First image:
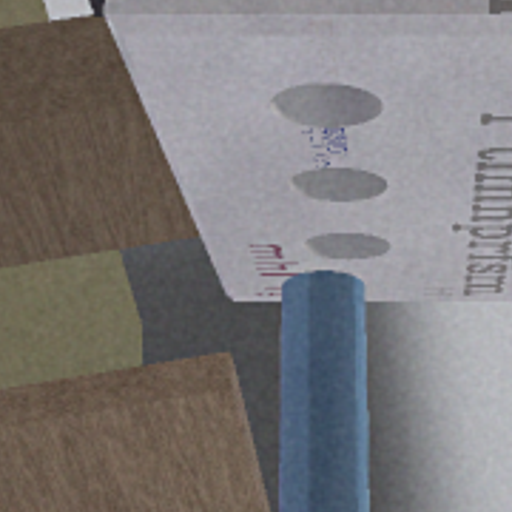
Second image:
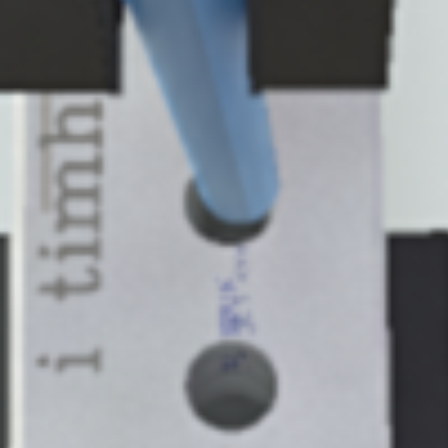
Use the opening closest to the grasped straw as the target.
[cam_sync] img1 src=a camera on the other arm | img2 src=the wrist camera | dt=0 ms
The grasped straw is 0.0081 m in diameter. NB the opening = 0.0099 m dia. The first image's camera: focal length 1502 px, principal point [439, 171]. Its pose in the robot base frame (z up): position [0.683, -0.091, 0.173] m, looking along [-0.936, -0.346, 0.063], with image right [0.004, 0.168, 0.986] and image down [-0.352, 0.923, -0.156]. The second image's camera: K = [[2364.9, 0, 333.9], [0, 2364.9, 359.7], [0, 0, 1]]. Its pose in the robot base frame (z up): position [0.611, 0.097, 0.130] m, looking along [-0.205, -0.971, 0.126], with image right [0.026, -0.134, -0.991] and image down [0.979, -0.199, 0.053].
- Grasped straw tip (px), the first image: [323, 287]
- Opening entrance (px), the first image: [338, 185]
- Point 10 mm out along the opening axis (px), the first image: [336, 281]
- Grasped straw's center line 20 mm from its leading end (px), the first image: [324, 490]
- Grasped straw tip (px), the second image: [239, 183]
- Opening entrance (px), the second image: [229, 201]
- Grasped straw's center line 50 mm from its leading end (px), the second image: [214, 90]
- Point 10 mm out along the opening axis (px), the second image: [228, 175]
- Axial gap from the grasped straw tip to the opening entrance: 11 mm
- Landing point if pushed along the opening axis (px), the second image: [240, 212]
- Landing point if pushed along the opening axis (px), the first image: [325, 181]

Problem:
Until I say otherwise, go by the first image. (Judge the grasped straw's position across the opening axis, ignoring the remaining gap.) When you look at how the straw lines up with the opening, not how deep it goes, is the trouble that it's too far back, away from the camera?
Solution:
No

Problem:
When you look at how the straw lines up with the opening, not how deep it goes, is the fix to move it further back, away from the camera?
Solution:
Yes

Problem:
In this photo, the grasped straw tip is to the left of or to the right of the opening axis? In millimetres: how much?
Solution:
Left, 1 mm

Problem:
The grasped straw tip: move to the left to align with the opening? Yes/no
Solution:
No

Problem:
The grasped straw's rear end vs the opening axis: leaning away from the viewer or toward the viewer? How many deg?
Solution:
Toward, 8°

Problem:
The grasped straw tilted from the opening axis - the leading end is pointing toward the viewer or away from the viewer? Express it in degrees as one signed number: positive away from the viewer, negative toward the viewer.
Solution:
8

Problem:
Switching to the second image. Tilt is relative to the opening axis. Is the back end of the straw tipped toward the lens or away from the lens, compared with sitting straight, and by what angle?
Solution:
Toward the lens, 7°

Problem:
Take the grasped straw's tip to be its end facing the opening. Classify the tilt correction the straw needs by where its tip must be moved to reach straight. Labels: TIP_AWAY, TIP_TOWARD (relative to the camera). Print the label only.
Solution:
TIP_TOWARD
